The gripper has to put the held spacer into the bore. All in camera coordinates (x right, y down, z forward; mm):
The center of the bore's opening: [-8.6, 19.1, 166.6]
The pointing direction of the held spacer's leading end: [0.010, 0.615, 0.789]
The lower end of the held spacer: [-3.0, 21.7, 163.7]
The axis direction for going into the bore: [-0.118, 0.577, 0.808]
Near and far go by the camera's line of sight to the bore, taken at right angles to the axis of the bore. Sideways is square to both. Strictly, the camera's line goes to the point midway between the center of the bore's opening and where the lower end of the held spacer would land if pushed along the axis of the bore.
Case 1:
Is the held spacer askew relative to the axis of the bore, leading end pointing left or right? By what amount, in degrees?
8 deg right
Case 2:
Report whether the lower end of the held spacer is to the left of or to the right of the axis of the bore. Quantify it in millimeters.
6 mm right
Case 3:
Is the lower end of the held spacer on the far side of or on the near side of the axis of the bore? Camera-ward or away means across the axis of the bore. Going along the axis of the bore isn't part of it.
Near side
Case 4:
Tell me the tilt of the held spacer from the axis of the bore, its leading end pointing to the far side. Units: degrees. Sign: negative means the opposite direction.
-1
